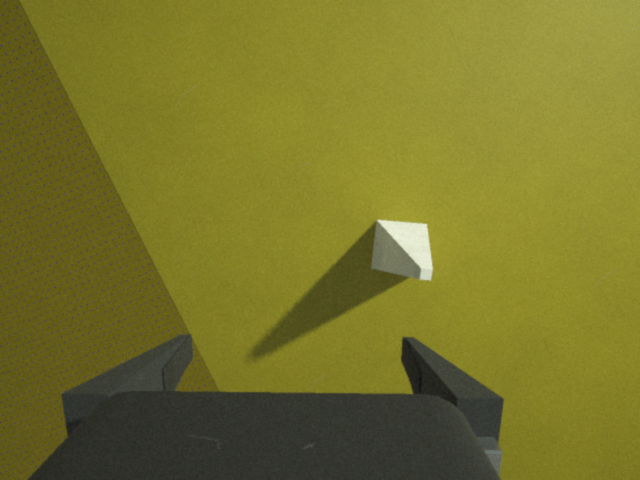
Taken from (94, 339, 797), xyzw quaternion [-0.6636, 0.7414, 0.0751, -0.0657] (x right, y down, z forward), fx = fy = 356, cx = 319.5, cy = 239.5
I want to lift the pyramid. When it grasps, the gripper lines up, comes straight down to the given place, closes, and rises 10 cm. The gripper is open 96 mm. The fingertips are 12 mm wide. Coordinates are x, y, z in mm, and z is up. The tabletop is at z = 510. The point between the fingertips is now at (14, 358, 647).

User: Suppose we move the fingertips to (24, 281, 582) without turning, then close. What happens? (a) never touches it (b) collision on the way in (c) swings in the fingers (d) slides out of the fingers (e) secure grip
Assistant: e

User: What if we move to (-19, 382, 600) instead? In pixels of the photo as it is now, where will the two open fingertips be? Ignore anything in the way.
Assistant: (190, 362) and (348, 363)

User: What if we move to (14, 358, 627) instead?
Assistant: (206, 327) and (393, 329)
